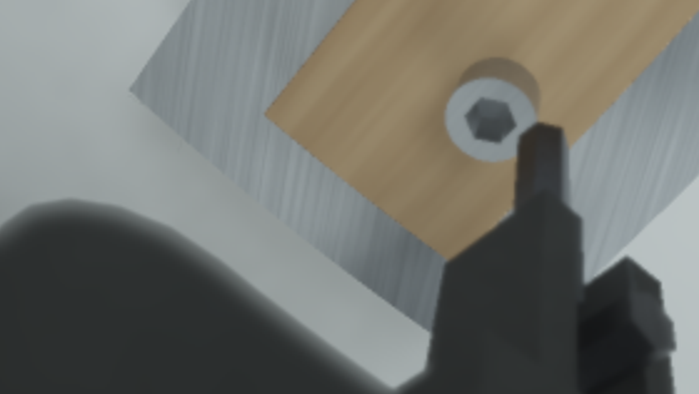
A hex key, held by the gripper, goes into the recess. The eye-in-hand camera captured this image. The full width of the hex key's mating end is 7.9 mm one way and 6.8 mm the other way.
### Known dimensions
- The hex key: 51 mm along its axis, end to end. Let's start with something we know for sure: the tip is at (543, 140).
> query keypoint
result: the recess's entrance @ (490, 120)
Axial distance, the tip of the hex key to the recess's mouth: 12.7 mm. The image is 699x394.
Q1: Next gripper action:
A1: Tilt the hex key's tail end 6° to the left and 11° nearer to the camera, pivoting on its tip. Roll it 6° anticlockwise, as seen from its tail end. Shift the hex key 8.8 mm to the left and 4.8 mm further from the camera. Then push it straight in.
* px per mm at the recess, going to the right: 6.1
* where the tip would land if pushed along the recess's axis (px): (549, 108)
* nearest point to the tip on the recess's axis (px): (479, 153)
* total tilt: 13°
